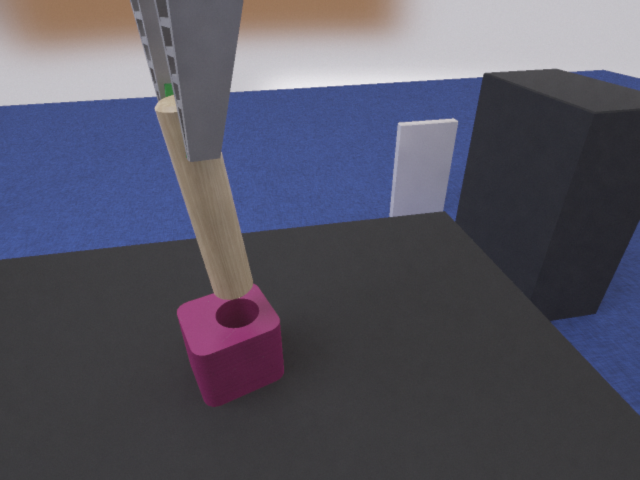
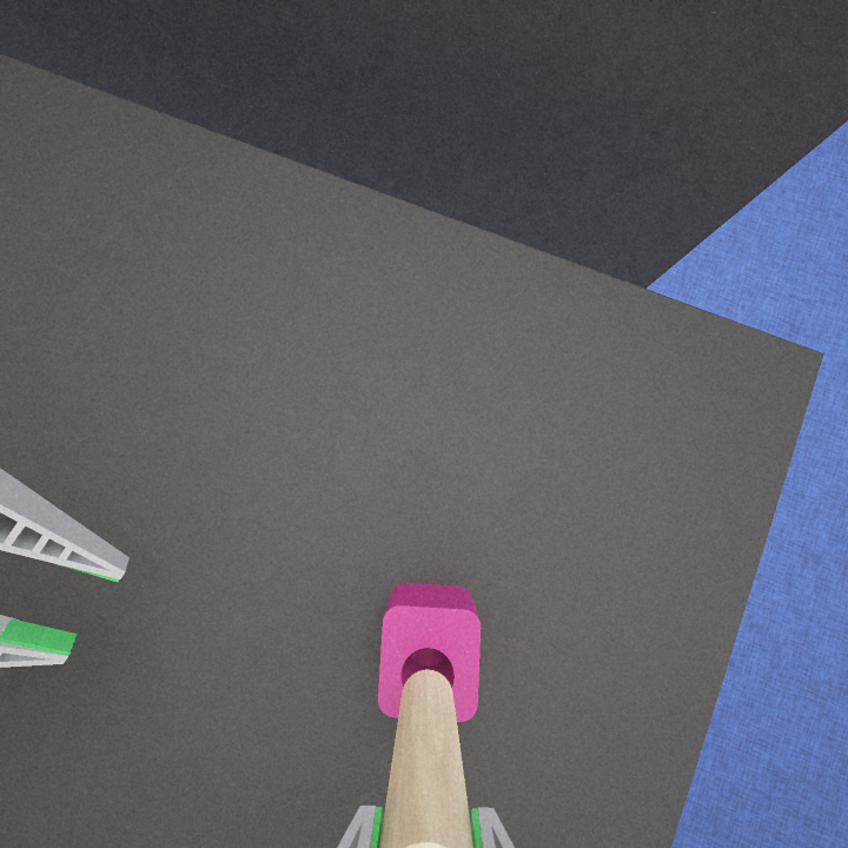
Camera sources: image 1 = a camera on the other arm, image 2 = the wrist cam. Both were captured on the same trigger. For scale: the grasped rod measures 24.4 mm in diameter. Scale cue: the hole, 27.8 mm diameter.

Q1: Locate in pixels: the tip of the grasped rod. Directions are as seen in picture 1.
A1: [234, 288]

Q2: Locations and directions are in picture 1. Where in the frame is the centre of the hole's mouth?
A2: [237, 312]

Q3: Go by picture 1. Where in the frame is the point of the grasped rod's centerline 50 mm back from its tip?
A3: [214, 219]

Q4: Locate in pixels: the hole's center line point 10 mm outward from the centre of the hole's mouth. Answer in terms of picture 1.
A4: [235, 300]

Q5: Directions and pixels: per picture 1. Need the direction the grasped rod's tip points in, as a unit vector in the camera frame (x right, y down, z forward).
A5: [0.10, 0.81, 0.58]

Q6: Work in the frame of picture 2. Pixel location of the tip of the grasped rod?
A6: [427, 696]

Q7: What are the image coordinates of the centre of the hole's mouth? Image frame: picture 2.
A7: [427, 675]

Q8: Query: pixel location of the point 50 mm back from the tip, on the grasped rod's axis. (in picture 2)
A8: [427, 753]

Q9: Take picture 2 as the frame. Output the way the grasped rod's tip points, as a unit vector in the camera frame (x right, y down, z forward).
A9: [0.01, 0.19, 0.98]

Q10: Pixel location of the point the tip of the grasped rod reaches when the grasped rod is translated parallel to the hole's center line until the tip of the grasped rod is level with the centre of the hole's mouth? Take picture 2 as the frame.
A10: [427, 676]

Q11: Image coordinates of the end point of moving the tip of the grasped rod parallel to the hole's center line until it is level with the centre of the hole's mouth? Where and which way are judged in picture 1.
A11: [237, 312]

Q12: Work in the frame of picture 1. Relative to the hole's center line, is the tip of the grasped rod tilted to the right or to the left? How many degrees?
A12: Right, 5 degrees

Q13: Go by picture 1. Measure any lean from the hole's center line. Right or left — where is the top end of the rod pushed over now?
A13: It is pushed over to the left.

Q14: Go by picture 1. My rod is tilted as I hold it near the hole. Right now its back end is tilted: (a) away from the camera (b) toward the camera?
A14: b

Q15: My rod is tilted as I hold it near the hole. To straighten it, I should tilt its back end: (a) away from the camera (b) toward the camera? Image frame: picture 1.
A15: a
